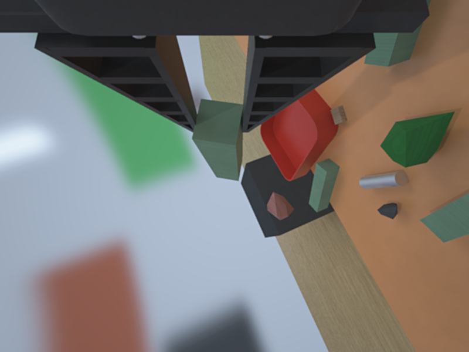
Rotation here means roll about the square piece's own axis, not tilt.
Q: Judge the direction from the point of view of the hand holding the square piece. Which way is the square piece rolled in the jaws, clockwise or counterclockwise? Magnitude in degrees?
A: Clockwise, 10°
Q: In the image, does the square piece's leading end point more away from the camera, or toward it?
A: Away
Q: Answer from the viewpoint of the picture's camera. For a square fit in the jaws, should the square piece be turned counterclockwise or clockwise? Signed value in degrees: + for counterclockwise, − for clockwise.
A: 10
